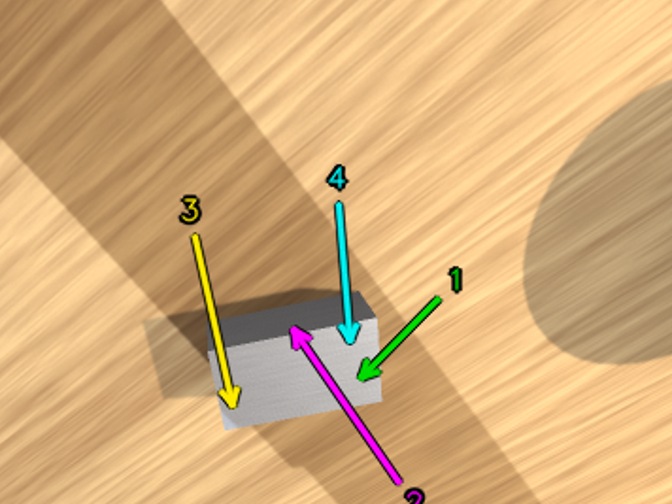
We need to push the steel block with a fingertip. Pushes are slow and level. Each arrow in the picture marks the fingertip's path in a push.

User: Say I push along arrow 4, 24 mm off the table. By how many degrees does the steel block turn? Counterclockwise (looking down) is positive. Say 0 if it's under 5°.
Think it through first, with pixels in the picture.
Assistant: The push goes from (338, 204) to (350, 340).
In the picture, it goes mostly down.
The center of mass is at (291, 360). Projected to the push's height, it's at (295, 371).
The push's line passes right of the center of mass.
Pushing down, right of the center of mass, turns it clockwise.
Answer: -19
